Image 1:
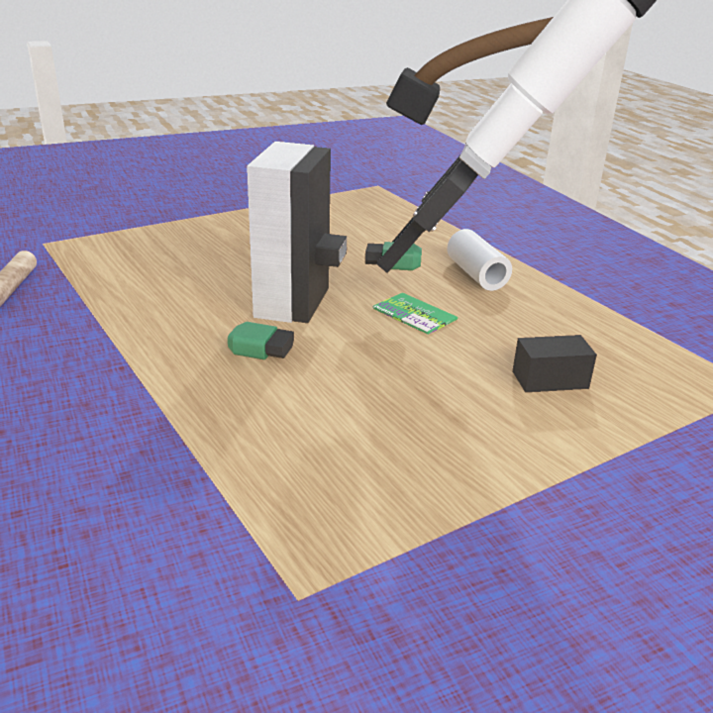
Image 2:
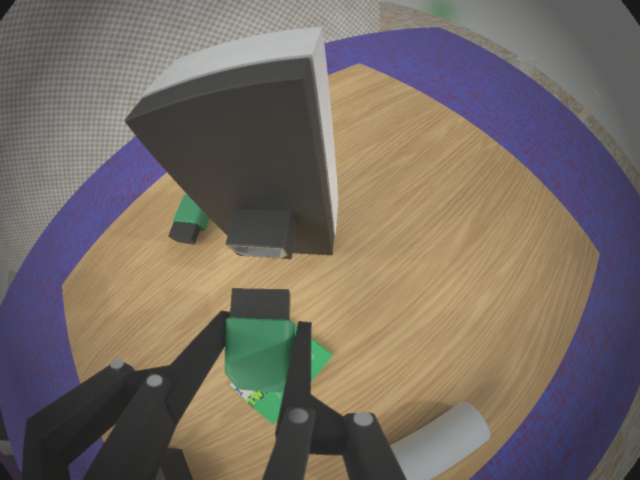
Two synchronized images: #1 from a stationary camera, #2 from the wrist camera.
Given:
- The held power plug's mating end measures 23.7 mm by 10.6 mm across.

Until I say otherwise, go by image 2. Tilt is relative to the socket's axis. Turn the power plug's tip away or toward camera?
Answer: toward
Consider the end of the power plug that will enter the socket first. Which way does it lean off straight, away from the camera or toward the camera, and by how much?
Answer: Away from the camera, 3.2°
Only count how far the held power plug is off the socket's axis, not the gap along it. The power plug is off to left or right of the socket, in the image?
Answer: Right
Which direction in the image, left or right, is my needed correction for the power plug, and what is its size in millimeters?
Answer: Left, 4.5 mm
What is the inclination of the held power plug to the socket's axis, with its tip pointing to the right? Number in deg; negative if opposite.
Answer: -6.1
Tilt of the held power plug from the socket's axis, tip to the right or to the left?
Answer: left
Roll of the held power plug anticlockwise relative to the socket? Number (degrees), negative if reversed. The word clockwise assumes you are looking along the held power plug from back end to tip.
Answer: -7.4
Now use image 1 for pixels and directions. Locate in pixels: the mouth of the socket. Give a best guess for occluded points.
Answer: (342, 251)
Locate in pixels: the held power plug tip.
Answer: (366, 254)
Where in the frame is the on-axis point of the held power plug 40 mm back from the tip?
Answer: (420, 257)
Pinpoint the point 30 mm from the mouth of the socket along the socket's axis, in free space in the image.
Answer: (382, 256)
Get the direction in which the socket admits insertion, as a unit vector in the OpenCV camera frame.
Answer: [-0.98, -0.14, 0.15]
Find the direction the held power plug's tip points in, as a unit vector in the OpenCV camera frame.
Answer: [-1.00, -0.07, 0.06]
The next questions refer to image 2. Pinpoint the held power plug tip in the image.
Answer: (262, 291)
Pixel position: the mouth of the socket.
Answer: (258, 252)
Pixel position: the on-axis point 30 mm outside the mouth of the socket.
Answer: (246, 320)
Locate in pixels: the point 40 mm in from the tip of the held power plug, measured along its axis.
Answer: (260, 387)
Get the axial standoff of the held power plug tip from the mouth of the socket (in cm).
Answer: 1.68 cm
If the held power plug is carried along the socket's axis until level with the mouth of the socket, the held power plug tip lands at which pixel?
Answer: (268, 254)
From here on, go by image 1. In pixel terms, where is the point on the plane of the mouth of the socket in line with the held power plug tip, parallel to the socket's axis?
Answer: (344, 251)
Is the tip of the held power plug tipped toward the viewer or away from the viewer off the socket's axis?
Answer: toward
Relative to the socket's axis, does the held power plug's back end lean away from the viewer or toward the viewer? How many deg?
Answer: away, 6.0°
